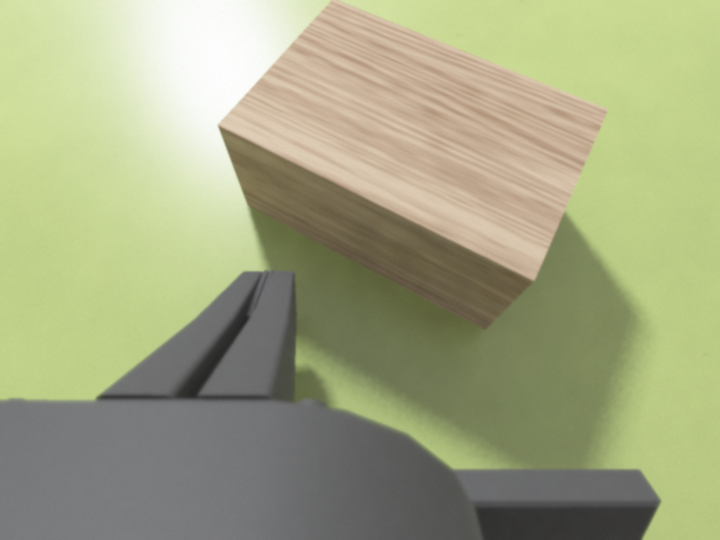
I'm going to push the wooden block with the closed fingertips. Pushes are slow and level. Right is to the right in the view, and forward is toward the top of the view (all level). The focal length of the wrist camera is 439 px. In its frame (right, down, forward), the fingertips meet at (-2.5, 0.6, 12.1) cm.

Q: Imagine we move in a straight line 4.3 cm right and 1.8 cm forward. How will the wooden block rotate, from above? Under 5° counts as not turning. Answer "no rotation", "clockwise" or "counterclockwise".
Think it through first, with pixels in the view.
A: The push goes from (270, 292) to (421, 236).
In the view, it goes mostly right.
The center of mass is at (408, 162). Projected to the push's height, it's at (406, 170).
The push's line passes below the center of mass.
Pushing right, below the center of mass, turns it counterclockwise.
Answer: counterclockwise
